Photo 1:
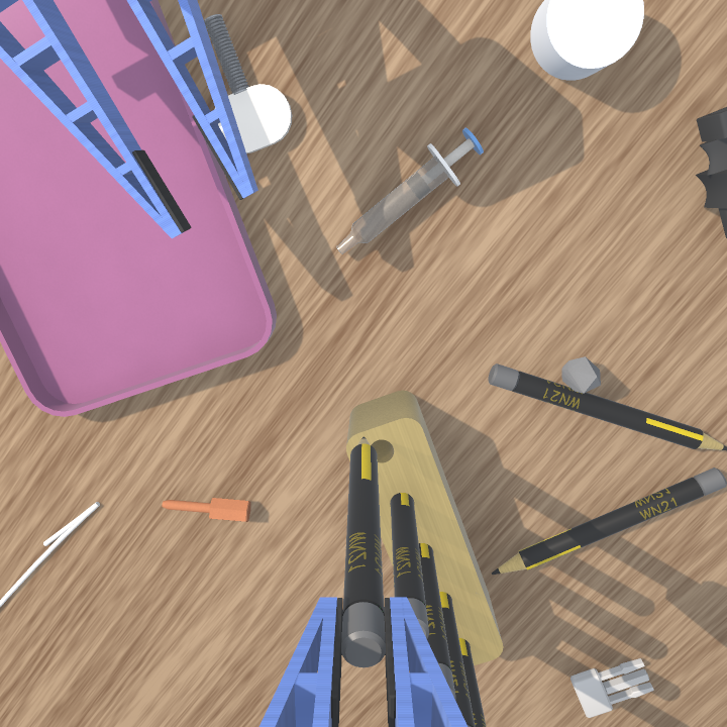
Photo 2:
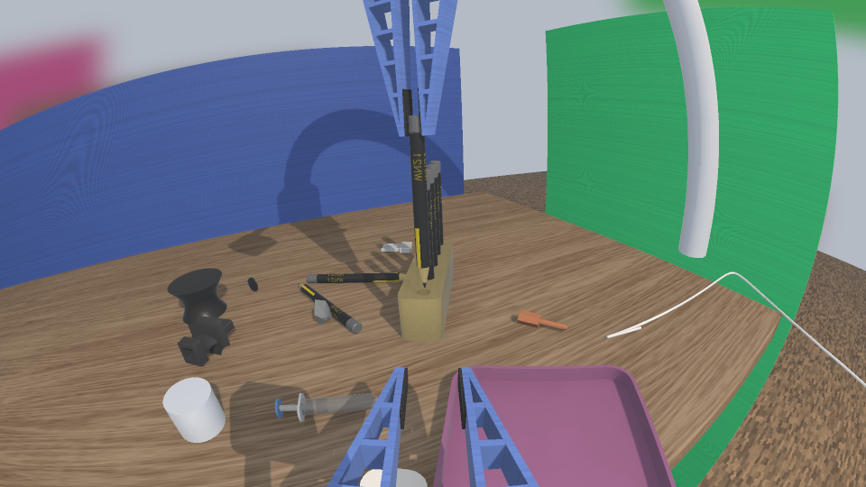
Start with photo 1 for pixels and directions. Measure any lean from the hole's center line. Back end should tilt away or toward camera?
toward

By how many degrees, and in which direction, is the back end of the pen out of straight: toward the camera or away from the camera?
2°, away from the camera

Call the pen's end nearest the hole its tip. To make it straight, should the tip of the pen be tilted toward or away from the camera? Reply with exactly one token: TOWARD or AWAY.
AWAY

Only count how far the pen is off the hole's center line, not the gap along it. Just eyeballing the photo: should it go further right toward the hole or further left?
It should go further right.

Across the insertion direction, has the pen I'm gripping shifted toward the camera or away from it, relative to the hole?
It has shifted toward the camera.
